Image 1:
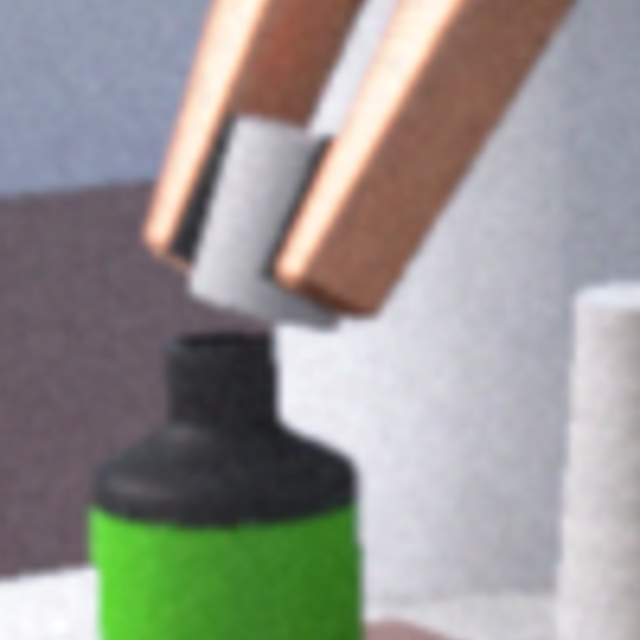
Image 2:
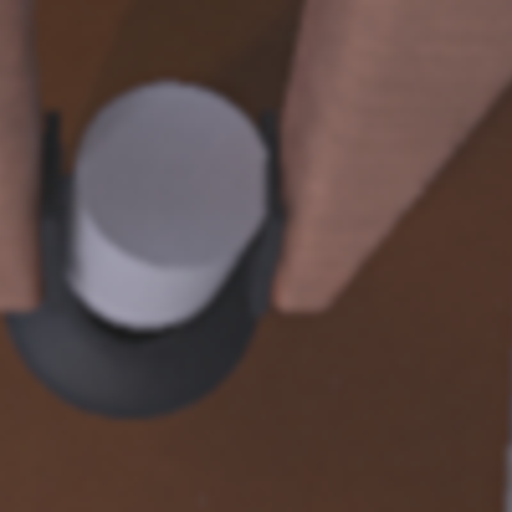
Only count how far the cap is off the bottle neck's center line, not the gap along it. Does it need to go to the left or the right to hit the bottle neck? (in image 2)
left
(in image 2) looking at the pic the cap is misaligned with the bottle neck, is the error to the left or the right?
to the right
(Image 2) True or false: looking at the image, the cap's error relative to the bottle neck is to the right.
True
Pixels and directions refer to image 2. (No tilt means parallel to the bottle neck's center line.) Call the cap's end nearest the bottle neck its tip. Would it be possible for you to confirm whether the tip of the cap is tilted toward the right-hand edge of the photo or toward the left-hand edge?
It is tilted toward the left-hand edge.
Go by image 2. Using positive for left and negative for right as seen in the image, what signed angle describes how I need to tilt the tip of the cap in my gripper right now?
-6°
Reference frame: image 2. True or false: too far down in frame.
False
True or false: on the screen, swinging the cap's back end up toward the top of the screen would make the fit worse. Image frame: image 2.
True
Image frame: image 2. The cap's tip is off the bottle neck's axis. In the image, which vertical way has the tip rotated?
Down
